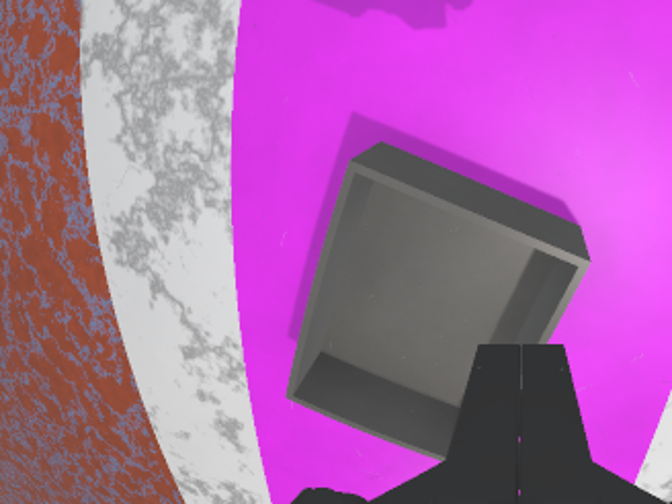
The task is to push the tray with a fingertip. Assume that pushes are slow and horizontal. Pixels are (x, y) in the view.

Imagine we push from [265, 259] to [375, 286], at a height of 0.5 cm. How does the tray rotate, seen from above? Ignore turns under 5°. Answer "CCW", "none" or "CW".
none
